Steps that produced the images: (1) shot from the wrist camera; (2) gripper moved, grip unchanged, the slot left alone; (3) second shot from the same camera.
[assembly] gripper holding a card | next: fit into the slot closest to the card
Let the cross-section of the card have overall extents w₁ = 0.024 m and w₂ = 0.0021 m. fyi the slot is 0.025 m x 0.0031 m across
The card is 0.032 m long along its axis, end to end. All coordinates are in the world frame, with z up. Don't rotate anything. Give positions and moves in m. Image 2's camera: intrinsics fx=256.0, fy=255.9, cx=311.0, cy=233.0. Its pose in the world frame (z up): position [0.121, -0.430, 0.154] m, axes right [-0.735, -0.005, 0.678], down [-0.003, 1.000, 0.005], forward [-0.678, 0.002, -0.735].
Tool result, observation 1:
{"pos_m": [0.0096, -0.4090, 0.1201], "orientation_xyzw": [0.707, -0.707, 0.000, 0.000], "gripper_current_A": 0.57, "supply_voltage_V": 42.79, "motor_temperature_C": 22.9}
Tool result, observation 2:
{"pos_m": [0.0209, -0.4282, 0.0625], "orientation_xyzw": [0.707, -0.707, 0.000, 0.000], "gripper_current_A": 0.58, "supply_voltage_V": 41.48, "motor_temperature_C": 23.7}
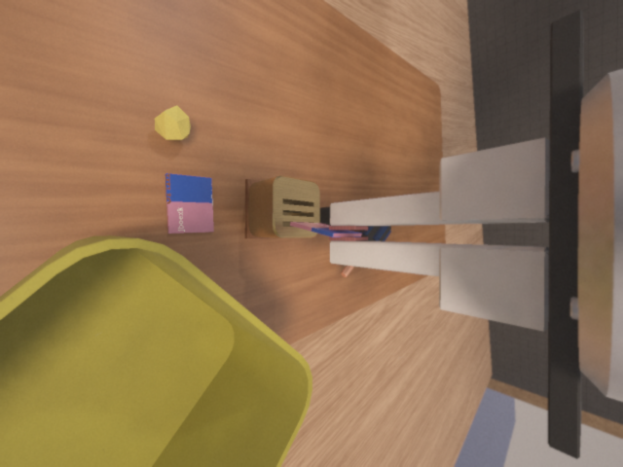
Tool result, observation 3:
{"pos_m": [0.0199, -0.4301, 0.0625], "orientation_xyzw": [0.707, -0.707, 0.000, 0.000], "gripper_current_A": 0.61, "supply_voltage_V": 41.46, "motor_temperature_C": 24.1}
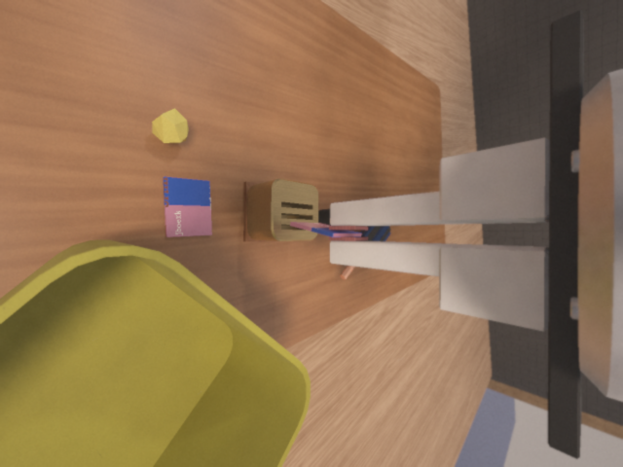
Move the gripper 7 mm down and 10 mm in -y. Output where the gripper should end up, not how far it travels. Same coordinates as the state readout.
[0.0199, -0.4401, 0.0555]

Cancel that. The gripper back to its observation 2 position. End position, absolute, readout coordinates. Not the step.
[0.0209, -0.4282, 0.0625]
